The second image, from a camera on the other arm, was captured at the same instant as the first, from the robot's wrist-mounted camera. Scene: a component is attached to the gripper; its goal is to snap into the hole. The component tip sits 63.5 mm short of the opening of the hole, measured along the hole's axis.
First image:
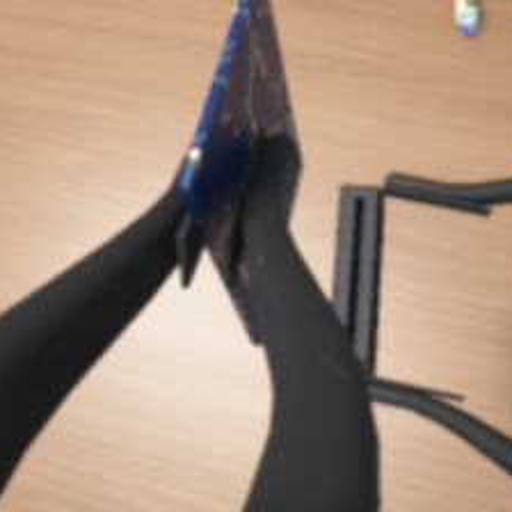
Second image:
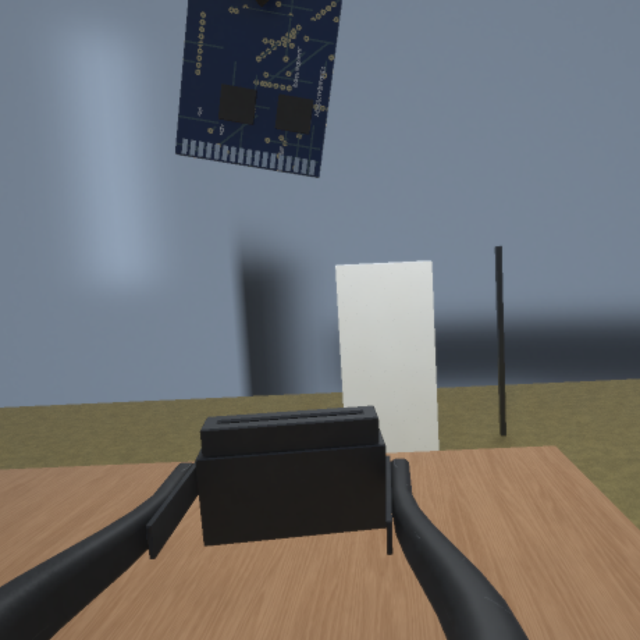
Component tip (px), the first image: x=279, y=251
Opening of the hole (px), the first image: x=355, y=268
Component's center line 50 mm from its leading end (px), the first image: x=243, y=129
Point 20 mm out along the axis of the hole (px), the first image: x=352, y=255
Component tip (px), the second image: x=248, y=166
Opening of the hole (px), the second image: x=291, y=416
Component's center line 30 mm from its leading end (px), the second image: x=261, y=40
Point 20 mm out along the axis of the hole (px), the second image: x=287, y=341
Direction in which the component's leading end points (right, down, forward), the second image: [-0.15, 0.97, 0.17]
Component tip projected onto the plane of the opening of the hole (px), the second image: x=265, y=404
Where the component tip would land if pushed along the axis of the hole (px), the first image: x=307, y=296
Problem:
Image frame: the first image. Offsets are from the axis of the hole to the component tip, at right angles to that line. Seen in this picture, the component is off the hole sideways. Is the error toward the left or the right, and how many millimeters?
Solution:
Toward the left, 12.3 mm
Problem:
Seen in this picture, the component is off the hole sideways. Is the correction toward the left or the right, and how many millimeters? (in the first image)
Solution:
Toward the right, 12.3 mm
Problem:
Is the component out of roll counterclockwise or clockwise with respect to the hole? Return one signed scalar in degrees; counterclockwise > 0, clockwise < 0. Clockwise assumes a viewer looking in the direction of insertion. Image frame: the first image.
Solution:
-6.0
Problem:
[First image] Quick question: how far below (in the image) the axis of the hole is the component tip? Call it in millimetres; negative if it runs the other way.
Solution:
+6.8
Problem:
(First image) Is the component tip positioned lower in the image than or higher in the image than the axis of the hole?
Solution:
Lower
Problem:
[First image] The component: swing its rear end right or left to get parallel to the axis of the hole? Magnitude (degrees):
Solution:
Right, 0.5°
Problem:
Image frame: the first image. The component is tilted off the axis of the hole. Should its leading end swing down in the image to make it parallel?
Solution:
No
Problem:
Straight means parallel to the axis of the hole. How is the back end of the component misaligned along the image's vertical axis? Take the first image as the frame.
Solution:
Tilted up
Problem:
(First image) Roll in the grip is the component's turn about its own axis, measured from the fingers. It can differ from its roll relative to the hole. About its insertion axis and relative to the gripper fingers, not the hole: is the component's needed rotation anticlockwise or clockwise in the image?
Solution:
anticlockwise
